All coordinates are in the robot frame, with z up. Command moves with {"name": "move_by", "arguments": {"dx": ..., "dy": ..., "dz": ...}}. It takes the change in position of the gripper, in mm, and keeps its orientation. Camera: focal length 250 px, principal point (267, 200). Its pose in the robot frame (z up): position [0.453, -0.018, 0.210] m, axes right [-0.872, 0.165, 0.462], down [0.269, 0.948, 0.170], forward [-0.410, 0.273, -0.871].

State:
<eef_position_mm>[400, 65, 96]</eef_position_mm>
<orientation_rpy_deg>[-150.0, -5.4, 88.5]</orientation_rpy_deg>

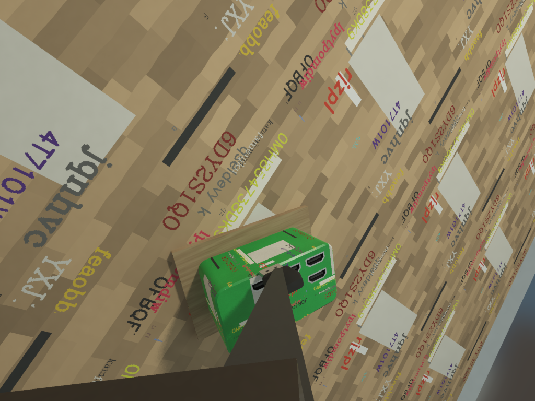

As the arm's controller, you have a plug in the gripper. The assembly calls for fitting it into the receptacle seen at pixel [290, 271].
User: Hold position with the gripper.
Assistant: {"name": "move_by", "arguments": {"dx": 0, "dy": 0, "dz": 0}}
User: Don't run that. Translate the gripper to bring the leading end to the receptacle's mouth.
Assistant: {"name": "move_by", "arguments": {"dx": -15, "dy": 8, "dz": -1}}
